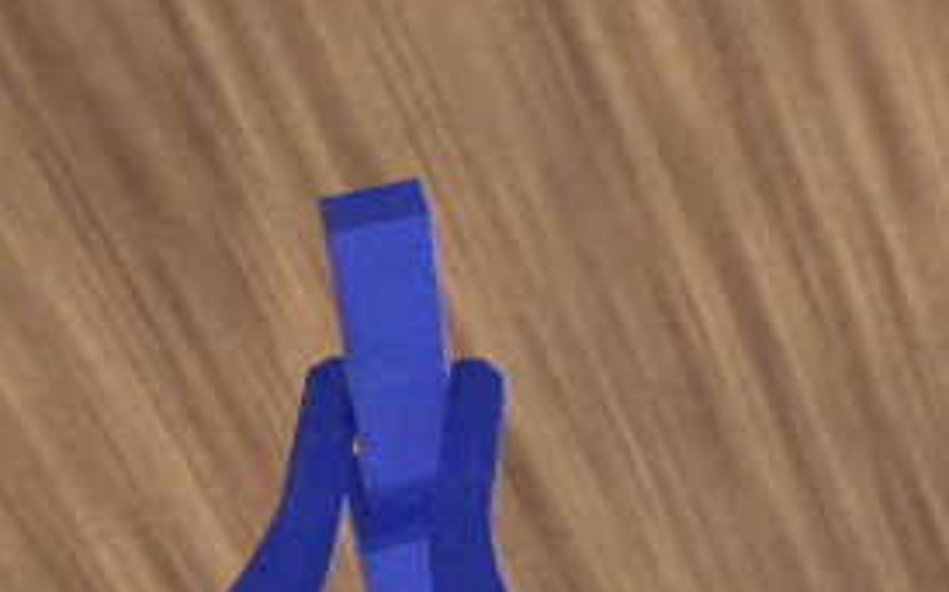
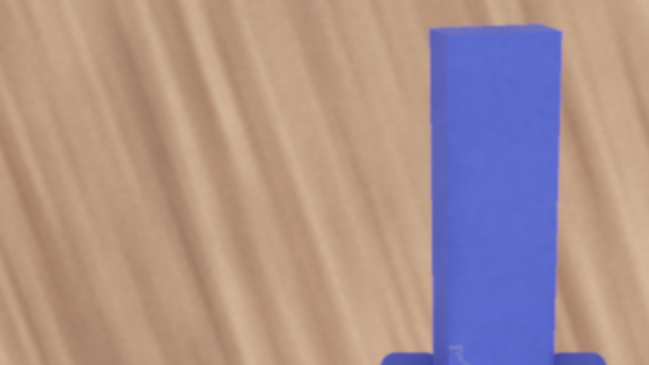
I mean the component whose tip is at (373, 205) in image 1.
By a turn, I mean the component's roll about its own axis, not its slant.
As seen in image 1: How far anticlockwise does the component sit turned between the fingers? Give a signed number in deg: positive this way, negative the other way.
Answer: 19.0
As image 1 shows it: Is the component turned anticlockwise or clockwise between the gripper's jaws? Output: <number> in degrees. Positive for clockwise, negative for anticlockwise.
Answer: -19.0
